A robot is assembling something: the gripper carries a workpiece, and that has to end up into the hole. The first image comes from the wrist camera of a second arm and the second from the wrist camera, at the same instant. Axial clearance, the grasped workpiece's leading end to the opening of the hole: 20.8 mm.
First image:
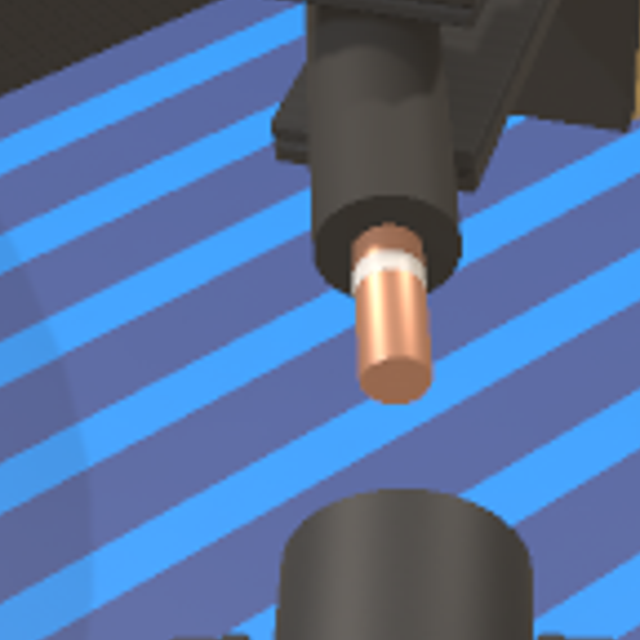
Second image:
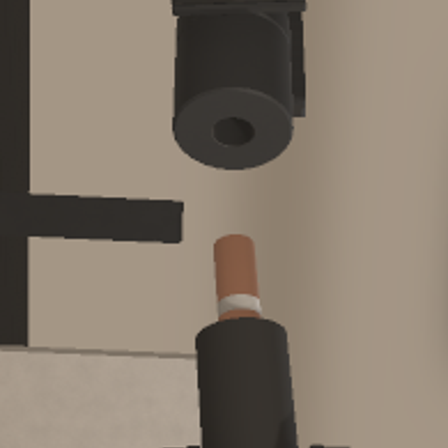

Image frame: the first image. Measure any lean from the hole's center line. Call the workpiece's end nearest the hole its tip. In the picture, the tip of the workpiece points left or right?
right
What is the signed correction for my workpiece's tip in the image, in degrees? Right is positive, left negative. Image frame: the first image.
-5°
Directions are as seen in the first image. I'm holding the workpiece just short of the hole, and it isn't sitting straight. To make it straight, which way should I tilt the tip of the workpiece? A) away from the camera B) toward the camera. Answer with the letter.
B
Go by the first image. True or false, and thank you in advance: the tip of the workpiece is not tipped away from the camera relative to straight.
False
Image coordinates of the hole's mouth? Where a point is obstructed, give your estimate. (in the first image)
[407, 569]
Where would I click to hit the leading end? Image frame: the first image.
[396, 381]
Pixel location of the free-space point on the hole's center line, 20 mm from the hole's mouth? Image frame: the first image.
[414, 388]
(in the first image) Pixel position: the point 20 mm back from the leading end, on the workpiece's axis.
[385, 218]
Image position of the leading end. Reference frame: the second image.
[233, 244]
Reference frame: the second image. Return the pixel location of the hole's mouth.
[233, 132]
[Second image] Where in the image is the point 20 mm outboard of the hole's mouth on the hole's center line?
[233, 234]
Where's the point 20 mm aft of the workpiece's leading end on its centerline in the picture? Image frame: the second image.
[243, 363]
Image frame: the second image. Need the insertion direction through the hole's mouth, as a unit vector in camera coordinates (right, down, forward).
[-0.02, -0.89, 0.46]
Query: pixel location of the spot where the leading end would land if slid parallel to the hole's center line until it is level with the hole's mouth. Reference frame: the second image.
[233, 139]
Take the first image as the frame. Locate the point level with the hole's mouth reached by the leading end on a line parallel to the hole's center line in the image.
[386, 569]
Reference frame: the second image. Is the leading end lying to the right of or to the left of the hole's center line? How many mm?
0.1 mm right
